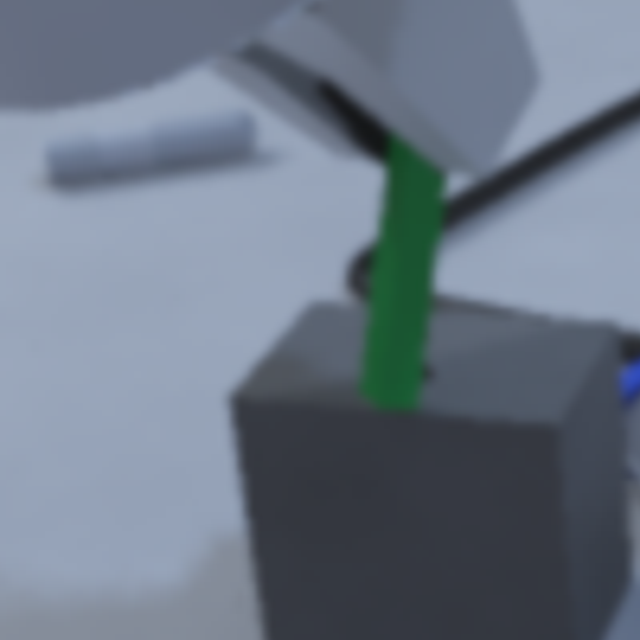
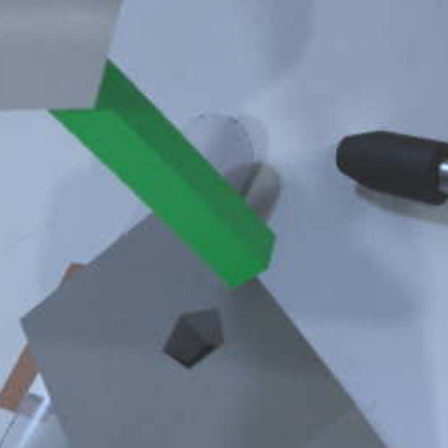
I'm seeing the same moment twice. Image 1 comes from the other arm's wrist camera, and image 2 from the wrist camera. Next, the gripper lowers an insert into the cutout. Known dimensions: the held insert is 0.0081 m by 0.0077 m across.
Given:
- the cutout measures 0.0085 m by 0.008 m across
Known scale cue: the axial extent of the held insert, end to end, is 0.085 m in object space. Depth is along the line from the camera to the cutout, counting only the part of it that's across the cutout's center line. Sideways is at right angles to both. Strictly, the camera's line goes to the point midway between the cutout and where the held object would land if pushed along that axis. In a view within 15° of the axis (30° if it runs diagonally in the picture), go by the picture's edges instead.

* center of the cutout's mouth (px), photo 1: (405, 374)
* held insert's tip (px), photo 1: (392, 396)
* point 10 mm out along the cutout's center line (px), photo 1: (398, 305)
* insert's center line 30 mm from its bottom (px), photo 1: (419, 175)
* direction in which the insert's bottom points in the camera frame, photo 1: [-0.15, 0.95, 0.29]
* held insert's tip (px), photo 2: (248, 259)
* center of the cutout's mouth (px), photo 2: (194, 336)
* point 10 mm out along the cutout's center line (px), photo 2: (150, 290)
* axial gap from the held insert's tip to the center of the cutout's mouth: 2.3 mm
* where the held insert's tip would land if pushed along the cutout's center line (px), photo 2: (257, 270)
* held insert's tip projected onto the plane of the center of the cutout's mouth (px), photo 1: (394, 412)
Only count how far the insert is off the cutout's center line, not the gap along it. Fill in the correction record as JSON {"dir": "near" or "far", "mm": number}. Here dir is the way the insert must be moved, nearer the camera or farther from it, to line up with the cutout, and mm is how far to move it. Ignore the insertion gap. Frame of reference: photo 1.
{"dir": "far", "mm": 10.6}
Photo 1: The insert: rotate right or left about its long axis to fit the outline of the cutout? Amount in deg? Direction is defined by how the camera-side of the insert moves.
right, 22°
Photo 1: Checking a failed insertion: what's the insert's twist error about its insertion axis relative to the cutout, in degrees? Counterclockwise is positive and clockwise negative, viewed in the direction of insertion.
-22°
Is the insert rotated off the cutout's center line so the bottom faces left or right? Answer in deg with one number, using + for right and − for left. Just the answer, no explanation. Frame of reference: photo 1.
-12
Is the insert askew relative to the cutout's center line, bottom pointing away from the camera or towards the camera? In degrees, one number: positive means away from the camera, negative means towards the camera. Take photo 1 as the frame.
-1
